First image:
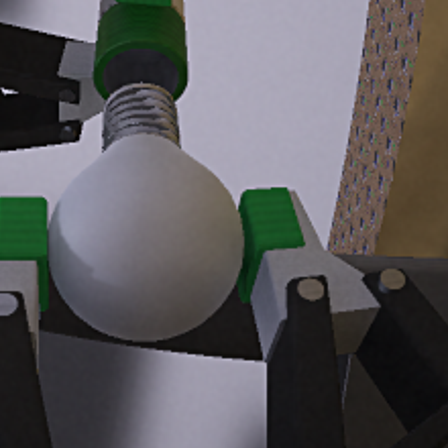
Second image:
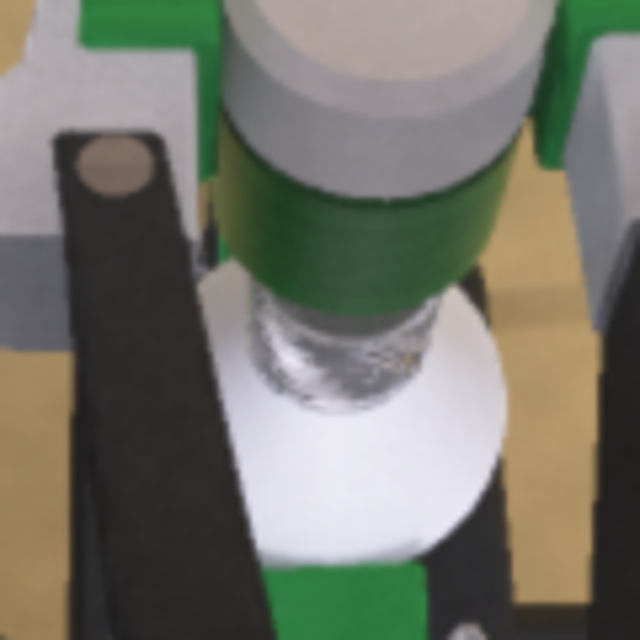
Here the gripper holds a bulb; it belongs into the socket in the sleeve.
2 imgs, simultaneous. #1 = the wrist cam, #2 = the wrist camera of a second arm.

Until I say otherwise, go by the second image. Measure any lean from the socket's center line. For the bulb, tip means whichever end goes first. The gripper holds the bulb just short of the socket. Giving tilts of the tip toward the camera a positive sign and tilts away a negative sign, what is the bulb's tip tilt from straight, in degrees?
+3°

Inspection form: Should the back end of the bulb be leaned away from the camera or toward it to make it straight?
The back end should be leaned 3° toward the camera.

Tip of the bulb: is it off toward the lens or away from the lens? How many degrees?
Toward the lens, 3°
